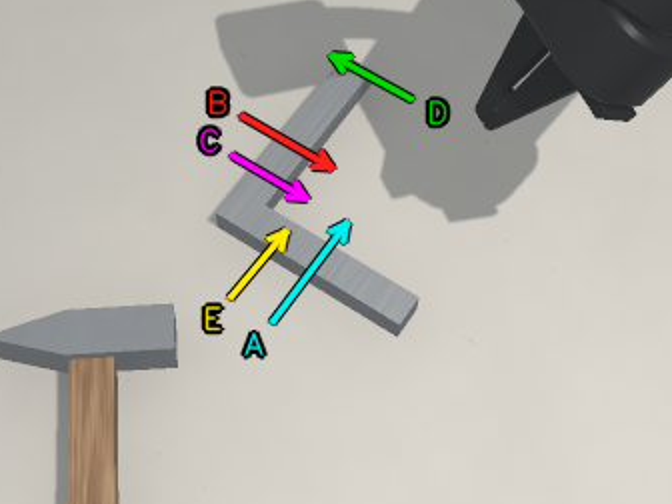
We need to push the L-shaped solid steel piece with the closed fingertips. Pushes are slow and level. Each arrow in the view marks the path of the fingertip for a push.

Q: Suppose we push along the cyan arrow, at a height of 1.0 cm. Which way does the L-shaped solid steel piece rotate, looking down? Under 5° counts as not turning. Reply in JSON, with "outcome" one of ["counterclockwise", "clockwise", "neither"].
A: {"outcome": "counterclockwise"}
